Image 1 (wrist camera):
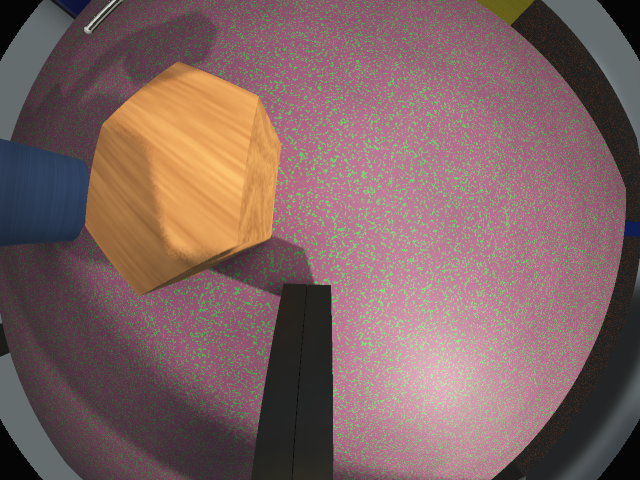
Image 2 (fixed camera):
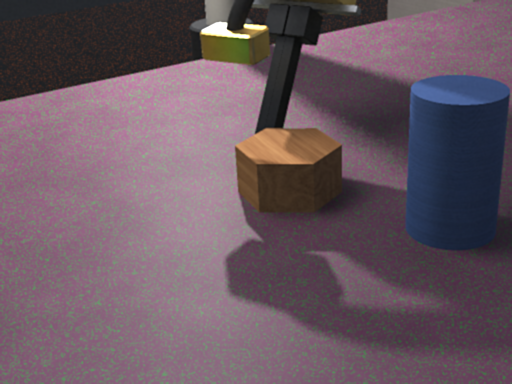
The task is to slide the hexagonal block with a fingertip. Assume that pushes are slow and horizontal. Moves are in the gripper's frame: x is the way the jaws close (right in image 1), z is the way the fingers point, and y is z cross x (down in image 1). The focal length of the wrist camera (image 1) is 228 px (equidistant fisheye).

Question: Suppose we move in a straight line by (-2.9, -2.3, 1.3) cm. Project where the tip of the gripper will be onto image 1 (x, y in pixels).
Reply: (235, 227)

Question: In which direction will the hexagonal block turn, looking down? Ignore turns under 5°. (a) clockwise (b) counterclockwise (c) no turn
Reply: c

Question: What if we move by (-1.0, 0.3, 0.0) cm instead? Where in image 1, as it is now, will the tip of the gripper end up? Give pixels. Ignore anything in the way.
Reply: (281, 300)

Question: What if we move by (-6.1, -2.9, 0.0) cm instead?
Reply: (151, 230)
